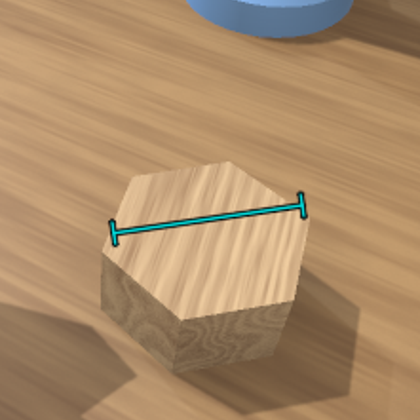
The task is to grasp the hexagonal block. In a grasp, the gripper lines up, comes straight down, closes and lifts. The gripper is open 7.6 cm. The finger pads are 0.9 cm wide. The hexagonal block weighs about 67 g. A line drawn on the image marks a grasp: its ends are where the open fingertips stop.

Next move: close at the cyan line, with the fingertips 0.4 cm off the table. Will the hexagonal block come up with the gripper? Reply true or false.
false
